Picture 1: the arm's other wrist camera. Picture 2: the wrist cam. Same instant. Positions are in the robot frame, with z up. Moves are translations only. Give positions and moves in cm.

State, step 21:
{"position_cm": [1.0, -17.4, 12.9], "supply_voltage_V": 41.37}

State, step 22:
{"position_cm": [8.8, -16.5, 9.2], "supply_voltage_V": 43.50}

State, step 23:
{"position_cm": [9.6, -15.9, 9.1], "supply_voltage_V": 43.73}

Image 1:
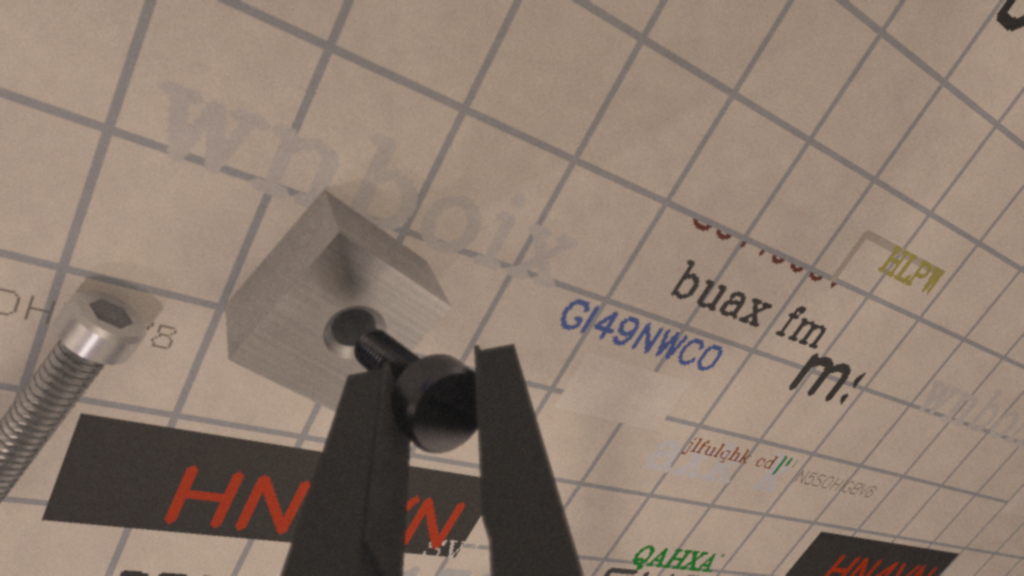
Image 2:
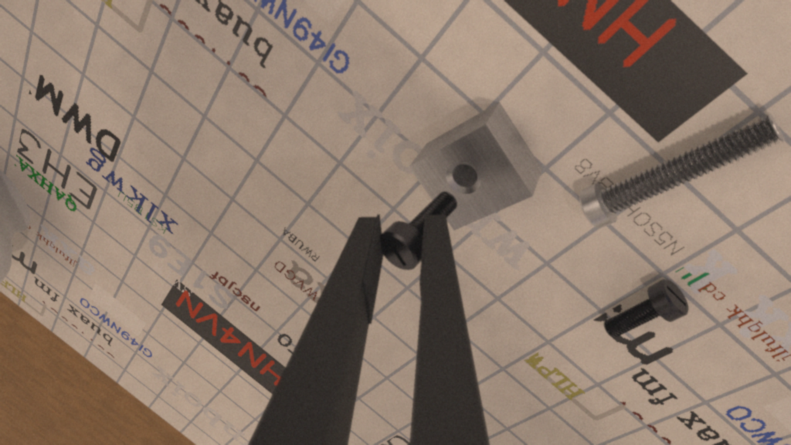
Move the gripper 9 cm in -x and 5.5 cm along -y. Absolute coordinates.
[0.6, -21.4, 9.1]

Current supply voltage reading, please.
43.73 V

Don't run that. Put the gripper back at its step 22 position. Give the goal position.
[8.8, -16.5, 9.2]

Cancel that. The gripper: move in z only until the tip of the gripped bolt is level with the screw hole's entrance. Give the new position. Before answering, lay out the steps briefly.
Now at [9.6, -15.9, 9.1]
Move by [0.0, 0.0, -1.1]
x: 9.6 + 0.0 = 9.6
y: -15.9 + 0.0 = -15.9
z: 9.1 - 1.1 = 8.0
So: [9.6, -15.9, 8.0]
